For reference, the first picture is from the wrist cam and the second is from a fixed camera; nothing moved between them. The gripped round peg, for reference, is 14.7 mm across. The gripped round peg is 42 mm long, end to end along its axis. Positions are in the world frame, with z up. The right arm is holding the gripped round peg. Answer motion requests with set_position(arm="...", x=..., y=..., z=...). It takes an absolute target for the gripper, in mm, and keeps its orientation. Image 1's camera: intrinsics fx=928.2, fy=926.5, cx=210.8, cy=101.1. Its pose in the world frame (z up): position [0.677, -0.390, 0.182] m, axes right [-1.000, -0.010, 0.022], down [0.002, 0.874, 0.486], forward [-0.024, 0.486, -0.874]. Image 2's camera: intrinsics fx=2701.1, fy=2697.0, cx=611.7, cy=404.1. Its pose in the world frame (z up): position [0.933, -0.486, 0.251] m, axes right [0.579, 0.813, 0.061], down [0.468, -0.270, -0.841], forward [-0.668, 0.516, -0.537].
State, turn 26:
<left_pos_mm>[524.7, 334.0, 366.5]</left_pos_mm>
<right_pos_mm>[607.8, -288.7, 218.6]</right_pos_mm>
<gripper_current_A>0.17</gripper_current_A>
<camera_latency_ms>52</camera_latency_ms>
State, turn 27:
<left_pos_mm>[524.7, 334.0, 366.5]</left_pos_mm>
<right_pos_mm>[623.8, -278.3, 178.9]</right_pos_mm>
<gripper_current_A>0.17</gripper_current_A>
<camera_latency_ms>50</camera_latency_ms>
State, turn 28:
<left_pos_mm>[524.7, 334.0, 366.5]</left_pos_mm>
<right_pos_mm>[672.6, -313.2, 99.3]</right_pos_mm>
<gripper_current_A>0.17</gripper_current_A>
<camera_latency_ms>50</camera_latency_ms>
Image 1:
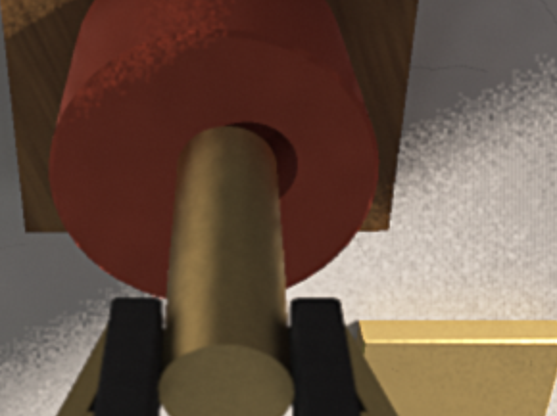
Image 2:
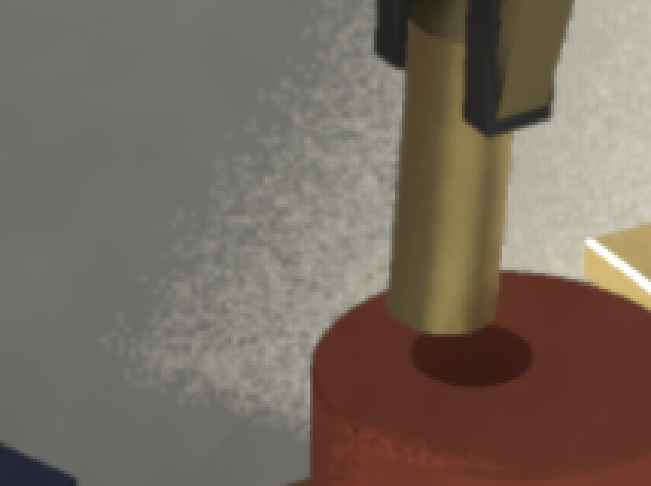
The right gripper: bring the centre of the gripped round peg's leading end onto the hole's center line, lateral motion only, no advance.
set_position(arm="right", x=669.0, y=-305.6, z=99.3)
